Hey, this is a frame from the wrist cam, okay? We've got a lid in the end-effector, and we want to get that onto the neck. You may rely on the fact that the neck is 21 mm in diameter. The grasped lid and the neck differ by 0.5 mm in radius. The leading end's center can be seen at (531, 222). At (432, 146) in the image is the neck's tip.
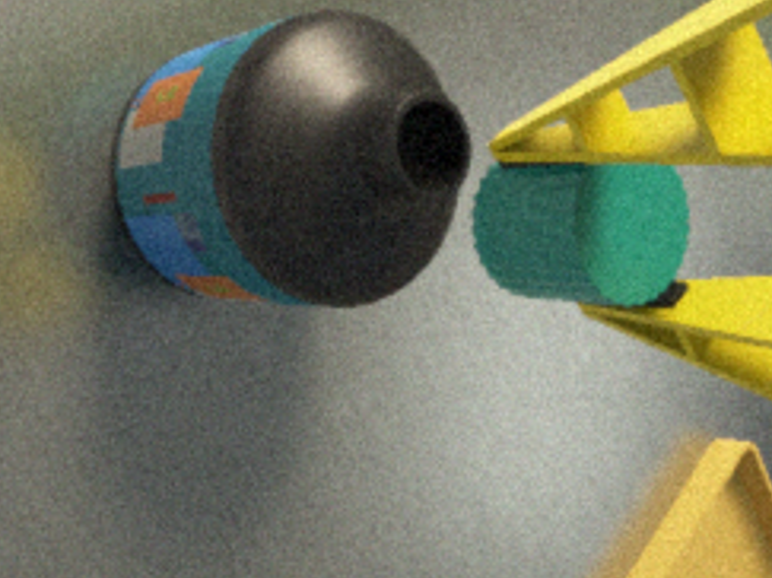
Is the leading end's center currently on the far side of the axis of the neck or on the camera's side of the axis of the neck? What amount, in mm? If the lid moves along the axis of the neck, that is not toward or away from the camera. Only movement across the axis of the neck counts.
Far side, 6 mm
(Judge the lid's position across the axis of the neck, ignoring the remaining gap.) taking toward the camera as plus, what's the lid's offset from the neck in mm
-6 mm
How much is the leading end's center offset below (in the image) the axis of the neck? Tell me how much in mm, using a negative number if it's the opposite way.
15
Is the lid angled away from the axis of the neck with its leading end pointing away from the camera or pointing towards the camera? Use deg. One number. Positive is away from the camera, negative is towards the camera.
7
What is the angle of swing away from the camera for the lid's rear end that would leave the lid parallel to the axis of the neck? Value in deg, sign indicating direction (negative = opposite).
7
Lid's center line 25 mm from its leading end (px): (633, 221)
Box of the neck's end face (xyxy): [390, 92, 471, 200]
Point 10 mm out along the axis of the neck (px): (470, 141)
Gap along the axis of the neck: 18 mm
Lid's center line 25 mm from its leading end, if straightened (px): (646, 217)
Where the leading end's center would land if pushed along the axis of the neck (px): (461, 225)
